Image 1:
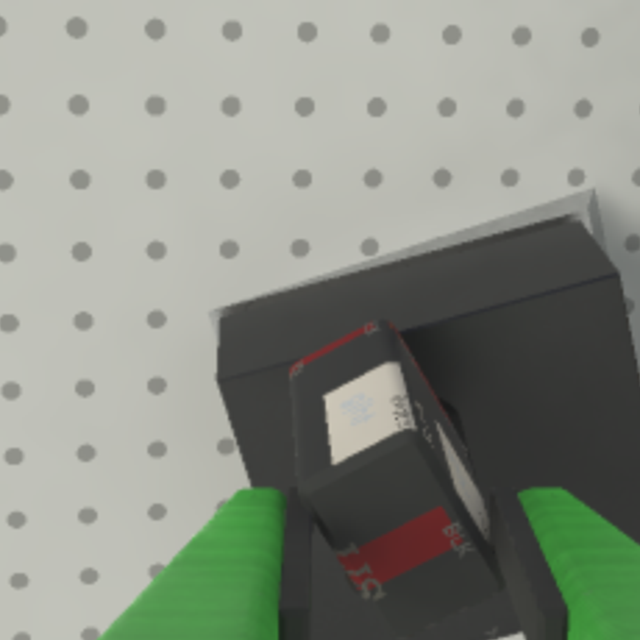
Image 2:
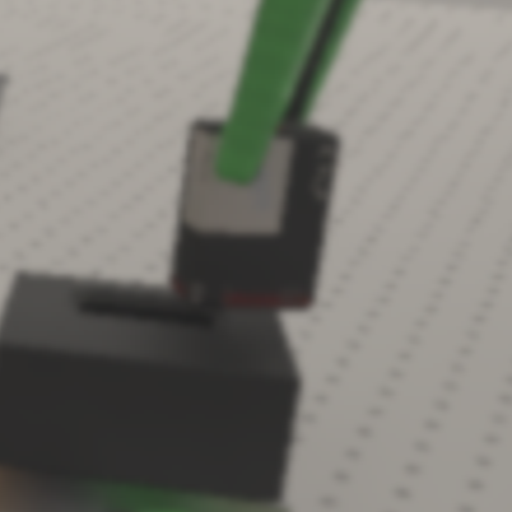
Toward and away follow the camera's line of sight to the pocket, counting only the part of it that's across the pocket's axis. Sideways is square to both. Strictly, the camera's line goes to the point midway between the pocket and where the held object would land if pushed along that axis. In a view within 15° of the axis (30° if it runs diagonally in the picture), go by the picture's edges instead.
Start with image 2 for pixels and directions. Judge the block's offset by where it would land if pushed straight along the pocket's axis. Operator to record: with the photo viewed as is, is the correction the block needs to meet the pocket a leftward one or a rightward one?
Leftward
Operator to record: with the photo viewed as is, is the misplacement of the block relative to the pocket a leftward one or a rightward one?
Rightward
